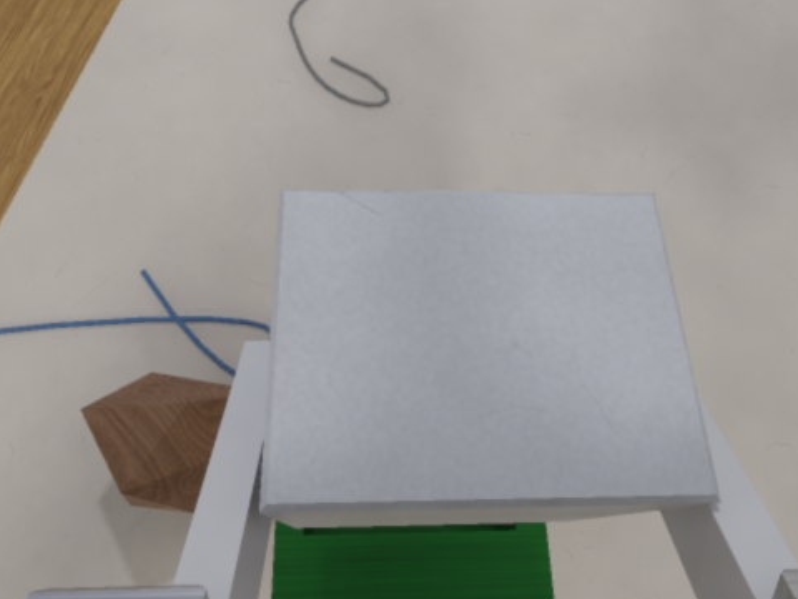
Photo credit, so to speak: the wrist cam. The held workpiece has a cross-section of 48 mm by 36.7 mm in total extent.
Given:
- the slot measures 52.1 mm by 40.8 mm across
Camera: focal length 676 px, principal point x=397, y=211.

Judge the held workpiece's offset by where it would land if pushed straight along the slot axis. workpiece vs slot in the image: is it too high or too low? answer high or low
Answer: low

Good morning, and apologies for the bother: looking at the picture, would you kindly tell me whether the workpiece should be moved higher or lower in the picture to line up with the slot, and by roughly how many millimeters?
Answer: Higher, by 1.8 mm

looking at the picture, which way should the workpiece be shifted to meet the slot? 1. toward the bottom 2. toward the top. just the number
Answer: 2
